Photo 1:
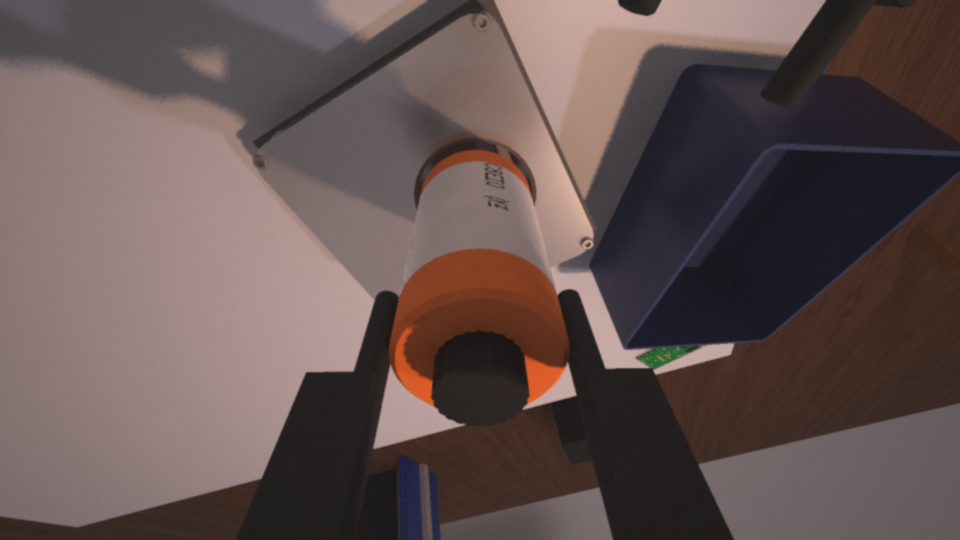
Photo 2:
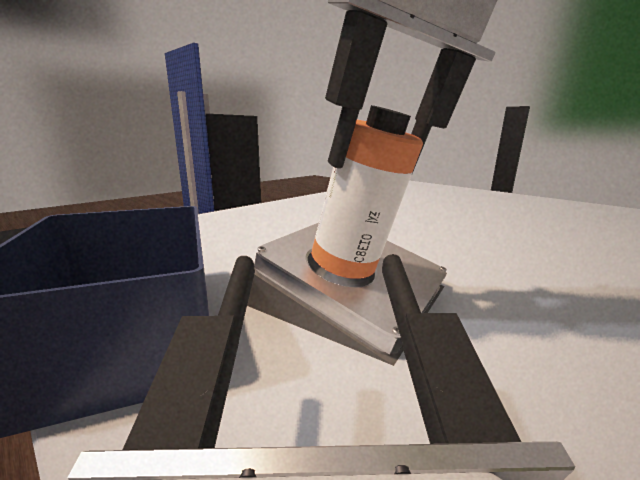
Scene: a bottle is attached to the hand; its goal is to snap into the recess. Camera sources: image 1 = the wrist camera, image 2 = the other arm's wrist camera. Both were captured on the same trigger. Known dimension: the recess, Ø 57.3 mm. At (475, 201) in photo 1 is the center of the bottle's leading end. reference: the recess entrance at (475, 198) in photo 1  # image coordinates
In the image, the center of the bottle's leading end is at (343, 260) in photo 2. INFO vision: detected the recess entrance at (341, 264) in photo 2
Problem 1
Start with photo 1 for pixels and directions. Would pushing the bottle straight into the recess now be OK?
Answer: Yes. It's lined up and straight, so push it straight in.
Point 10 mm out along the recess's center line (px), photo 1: (475, 207)
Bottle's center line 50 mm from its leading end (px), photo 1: (477, 258)
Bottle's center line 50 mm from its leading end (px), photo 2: (361, 204)
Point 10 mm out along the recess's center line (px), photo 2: (345, 254)
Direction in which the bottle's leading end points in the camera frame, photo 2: [-0.23, 0.86, 0.45]
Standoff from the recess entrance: 4 mm
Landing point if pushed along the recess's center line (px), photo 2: (341, 264)
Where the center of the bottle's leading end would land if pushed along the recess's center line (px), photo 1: (475, 197)
